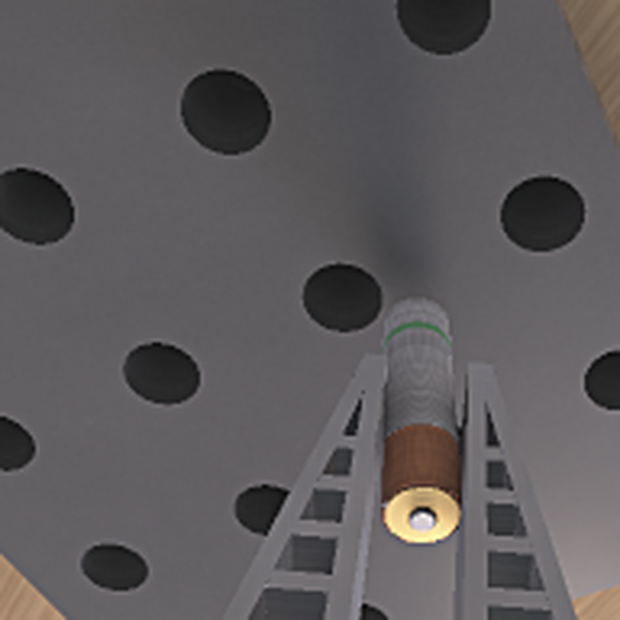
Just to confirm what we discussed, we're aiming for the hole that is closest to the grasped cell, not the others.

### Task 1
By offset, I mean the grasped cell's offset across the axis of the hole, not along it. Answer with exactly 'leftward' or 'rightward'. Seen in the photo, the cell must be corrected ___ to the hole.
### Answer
leftward
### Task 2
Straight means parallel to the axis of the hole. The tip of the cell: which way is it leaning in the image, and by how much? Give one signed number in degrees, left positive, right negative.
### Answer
2°
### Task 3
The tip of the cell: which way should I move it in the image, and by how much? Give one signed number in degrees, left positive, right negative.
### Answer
-2°
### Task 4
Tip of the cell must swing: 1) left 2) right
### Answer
2
